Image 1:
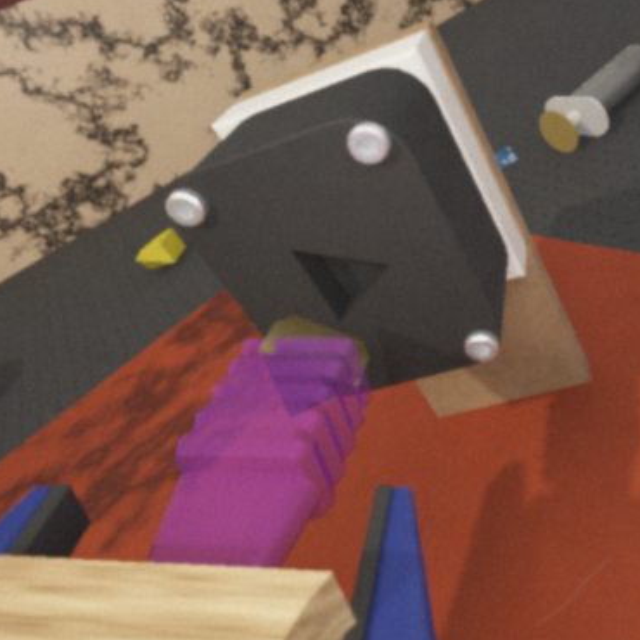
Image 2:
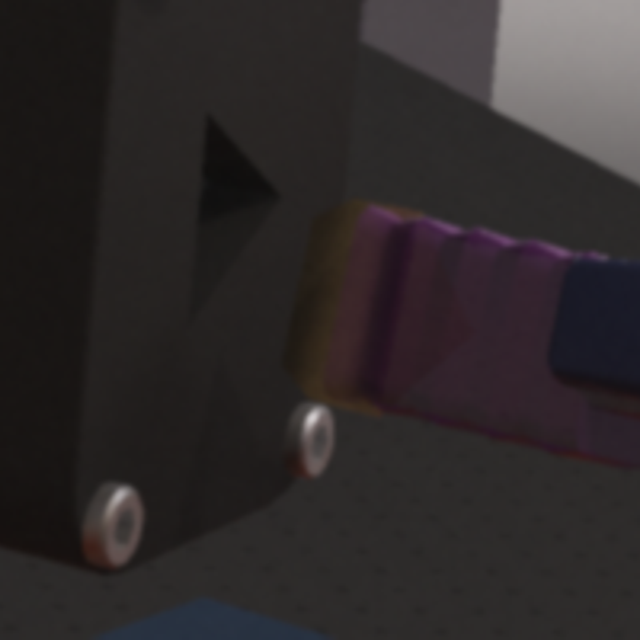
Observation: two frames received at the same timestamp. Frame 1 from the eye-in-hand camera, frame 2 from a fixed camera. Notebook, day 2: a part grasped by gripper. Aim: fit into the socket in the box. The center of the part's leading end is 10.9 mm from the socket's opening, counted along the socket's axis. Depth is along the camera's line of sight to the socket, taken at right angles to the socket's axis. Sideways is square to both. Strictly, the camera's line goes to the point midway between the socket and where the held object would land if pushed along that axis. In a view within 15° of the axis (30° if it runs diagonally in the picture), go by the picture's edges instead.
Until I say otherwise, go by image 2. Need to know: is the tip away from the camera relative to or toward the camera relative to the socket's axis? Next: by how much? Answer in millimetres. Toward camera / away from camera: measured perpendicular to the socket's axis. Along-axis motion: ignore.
Toward, 1.6 mm
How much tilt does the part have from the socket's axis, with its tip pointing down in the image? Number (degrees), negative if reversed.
-1
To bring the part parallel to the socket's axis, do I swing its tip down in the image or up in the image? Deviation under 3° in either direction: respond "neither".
neither
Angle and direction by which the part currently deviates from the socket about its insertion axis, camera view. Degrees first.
15° clockwise
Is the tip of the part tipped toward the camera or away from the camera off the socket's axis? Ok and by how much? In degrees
Away, 4°
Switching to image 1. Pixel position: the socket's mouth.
[340, 279]
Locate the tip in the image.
[324, 340]
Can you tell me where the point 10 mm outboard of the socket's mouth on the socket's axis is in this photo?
[325, 314]
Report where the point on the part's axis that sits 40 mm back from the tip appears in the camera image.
[217, 555]
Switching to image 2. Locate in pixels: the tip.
[316, 296]
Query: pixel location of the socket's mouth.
[226, 211]
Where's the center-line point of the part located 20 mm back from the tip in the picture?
[523, 343]
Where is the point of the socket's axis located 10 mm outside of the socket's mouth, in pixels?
[326, 231]
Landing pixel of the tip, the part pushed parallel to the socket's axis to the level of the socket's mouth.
[206, 272]
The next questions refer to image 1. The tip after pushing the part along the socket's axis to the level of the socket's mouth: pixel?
[341, 302]
